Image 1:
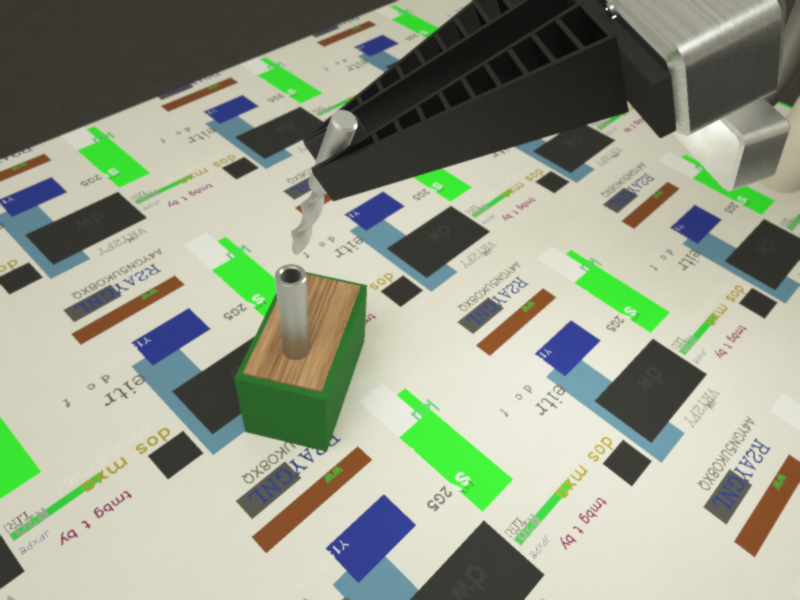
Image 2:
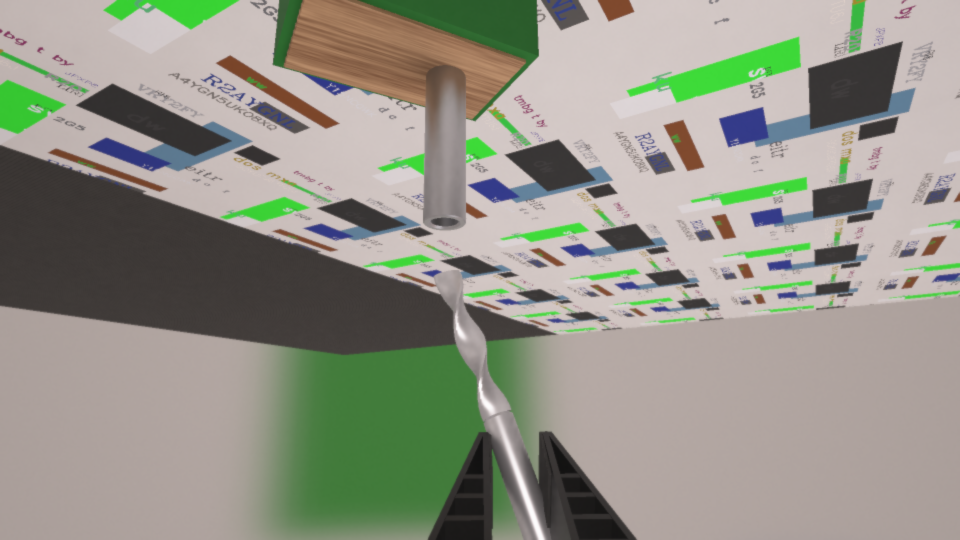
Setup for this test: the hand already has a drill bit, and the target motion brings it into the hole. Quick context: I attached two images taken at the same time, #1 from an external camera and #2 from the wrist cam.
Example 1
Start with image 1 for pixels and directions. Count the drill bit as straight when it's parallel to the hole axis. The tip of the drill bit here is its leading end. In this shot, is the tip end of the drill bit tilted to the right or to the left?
It's tilted to the left.
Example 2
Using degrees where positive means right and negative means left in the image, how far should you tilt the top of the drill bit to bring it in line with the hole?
-12°
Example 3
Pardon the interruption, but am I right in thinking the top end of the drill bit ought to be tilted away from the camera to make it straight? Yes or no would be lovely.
Yes
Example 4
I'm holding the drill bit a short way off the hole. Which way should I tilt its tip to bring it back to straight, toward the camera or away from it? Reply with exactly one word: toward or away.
toward
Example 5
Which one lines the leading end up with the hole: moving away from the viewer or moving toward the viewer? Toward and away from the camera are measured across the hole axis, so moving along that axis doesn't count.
away
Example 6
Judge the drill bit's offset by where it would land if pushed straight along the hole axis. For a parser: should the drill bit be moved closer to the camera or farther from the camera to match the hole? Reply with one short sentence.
It should be moved farther from the camera.
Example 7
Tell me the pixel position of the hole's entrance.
(290, 274)
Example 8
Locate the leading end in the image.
(296, 246)
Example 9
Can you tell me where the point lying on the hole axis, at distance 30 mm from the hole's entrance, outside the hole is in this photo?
(287, 228)
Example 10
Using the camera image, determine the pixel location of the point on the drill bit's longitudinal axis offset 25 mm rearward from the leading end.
(307, 218)
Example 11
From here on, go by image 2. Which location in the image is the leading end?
(446, 273)
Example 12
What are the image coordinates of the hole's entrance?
(444, 223)
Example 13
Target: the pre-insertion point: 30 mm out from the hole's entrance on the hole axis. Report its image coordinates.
(443, 305)
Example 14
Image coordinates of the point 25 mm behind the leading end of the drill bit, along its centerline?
(470, 339)
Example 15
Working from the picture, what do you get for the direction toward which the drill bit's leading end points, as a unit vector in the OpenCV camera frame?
[-0.33, -0.85, 0.40]
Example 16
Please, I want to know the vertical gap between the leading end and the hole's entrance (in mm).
19.6
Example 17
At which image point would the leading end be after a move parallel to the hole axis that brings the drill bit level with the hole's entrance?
(447, 219)
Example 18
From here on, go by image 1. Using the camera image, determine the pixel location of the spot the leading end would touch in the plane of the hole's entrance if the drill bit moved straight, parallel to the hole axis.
(298, 275)
